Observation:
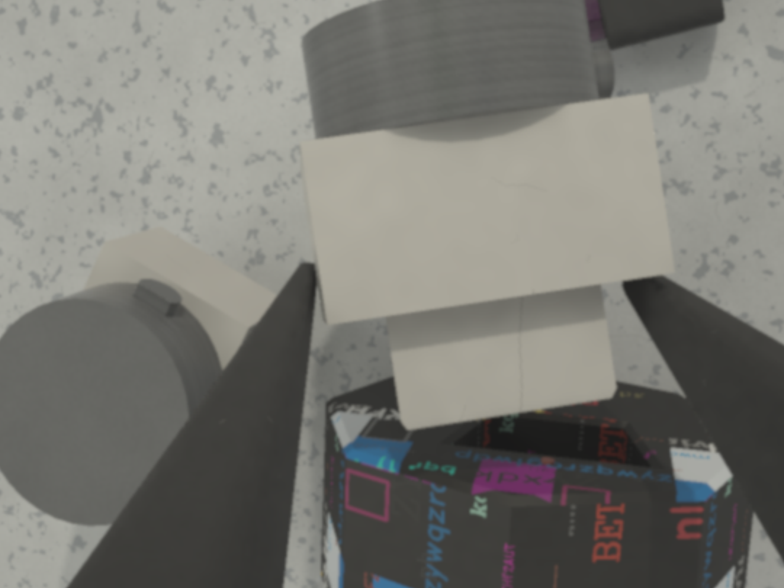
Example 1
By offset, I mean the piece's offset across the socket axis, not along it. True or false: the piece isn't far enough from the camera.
True

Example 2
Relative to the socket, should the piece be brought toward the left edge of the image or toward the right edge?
It should be brought toward the right edge.

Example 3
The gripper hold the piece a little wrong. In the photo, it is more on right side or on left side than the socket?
Left side

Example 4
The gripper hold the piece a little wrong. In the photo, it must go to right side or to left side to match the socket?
Right side

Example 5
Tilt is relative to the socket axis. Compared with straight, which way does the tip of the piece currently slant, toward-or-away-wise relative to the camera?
Toward the camera

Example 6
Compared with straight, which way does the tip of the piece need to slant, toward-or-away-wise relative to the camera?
Away from the camera

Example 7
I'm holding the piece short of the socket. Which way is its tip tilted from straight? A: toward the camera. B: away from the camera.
A

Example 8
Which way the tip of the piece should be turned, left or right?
It should be turned to the left.
